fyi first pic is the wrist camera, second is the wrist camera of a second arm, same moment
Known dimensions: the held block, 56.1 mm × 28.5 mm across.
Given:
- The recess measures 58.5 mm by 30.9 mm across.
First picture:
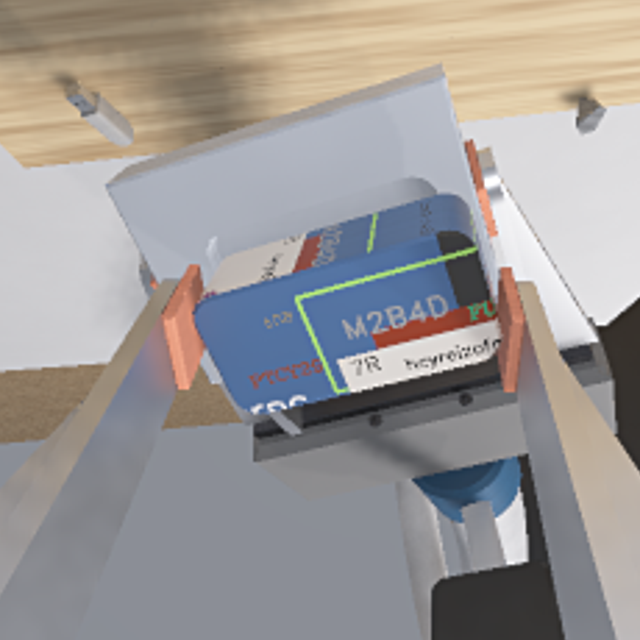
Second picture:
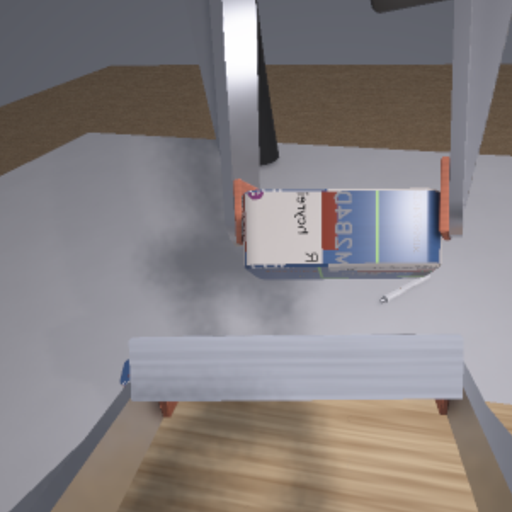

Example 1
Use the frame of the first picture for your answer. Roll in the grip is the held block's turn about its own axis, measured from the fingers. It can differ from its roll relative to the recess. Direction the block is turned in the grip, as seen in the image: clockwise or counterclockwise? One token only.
counterclockwise
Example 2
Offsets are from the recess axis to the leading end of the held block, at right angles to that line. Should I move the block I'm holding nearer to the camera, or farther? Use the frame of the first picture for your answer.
I should move it farther.
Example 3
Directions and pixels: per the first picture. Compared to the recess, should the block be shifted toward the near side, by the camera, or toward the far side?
Toward the far side, 6 mm.
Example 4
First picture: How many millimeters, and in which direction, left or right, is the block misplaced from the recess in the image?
6 mm, right
